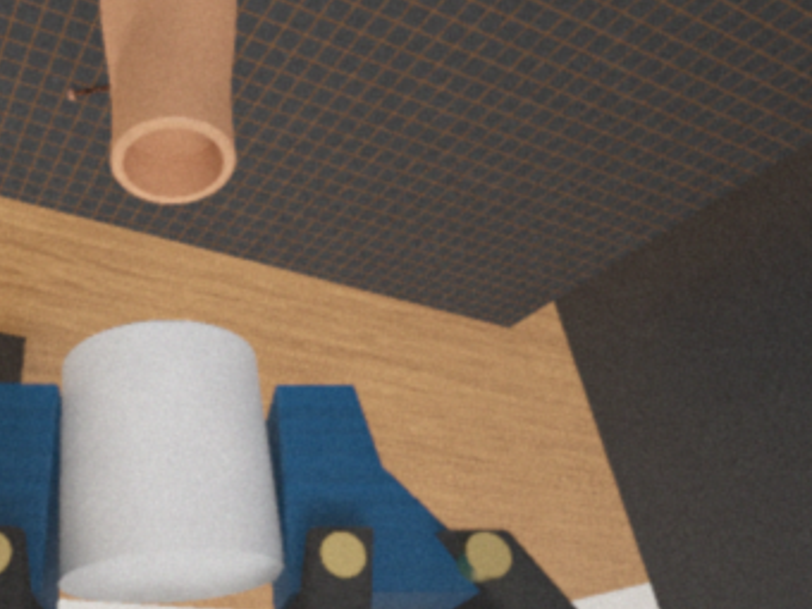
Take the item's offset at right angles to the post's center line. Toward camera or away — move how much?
7.6 mm away from the camera.
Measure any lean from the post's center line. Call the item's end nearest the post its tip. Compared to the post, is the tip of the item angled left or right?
Left.
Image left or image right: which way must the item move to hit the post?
Image right
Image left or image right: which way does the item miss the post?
Image left
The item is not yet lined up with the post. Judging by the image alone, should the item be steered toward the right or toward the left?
Toward the right
